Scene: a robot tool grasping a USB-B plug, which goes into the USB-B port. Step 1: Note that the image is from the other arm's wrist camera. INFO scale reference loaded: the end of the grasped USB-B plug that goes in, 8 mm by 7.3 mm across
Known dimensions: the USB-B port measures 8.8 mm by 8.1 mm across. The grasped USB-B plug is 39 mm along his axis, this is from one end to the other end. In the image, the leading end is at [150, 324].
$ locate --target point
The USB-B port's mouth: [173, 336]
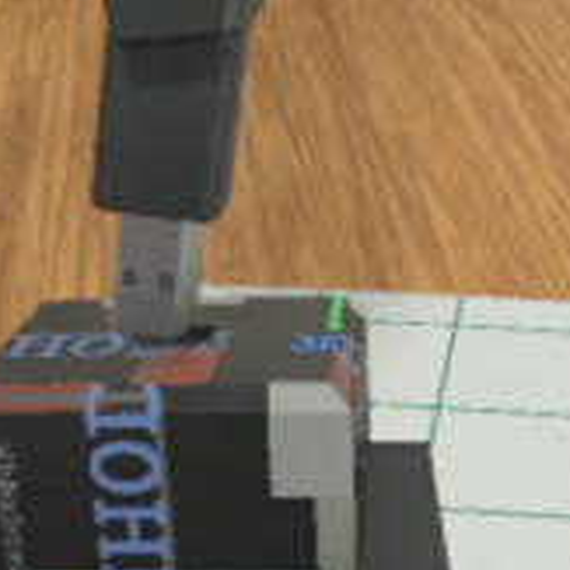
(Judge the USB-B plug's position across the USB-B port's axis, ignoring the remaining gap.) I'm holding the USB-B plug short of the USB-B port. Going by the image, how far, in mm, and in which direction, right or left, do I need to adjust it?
2.4 mm, right
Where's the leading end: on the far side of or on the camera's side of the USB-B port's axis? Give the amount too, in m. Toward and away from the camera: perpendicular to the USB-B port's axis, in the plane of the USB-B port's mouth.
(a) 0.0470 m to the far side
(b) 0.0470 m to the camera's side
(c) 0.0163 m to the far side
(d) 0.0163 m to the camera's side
d
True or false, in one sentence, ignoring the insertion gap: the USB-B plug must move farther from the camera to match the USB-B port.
True, it must move farther from the camera.
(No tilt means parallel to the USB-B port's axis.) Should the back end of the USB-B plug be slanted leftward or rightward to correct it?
It should be slanted leftward.
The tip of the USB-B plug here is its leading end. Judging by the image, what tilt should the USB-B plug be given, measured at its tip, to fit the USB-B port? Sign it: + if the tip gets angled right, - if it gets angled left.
8.5°
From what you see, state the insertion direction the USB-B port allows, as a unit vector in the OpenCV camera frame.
[-0.01, 0.90, 0.43]
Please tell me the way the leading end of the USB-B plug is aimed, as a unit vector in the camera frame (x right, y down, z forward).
[-0.16, 0.89, 0.43]
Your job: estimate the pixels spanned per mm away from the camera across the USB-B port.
2.7
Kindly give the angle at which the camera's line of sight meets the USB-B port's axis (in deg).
72.5
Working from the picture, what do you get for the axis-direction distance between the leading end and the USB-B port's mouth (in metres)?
0.0066
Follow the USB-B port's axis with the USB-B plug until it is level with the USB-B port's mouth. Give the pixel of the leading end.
[154, 387]
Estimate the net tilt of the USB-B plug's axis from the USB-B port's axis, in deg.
8.8
